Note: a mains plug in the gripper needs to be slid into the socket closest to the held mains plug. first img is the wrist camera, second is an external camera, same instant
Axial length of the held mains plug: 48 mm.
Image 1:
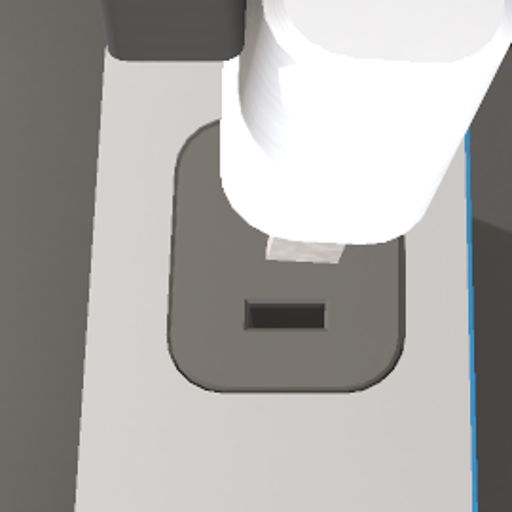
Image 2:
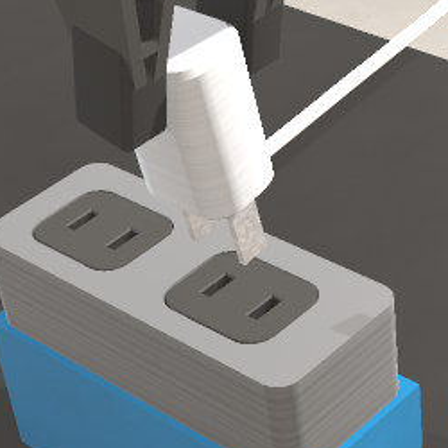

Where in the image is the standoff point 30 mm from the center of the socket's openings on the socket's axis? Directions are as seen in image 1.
x=273, y=126
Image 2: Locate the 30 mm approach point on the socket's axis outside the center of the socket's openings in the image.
x=223, y=168
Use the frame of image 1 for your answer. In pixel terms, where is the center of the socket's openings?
x=287, y=250
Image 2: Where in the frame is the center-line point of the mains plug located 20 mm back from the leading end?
x=205, y=164
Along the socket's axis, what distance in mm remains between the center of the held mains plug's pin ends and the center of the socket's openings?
14 mm
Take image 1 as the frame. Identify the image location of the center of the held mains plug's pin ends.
x=302, y=188
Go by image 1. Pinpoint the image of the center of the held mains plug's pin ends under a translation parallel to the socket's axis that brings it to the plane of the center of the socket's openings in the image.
x=307, y=242
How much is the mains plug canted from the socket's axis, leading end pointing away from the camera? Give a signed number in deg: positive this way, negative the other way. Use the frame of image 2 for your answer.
7
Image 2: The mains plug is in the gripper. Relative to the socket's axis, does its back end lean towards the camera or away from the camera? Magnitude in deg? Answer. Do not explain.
7 degrees towards
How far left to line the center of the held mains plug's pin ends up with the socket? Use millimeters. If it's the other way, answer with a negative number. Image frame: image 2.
-1
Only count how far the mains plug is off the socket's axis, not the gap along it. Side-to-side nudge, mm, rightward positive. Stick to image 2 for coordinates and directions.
1 mm
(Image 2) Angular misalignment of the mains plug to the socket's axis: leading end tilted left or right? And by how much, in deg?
7 degrees right
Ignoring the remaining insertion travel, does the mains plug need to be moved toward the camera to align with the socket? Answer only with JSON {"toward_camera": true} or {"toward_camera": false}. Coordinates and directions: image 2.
{"toward_camera": false}
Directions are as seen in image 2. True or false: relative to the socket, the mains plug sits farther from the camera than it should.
False
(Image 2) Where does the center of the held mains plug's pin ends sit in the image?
x=229, y=243
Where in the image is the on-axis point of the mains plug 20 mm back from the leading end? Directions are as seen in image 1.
x=334, y=96
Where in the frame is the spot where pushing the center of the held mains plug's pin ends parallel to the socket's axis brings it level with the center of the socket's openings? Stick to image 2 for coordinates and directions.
x=237, y=301
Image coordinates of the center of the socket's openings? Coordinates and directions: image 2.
x=240, y=295
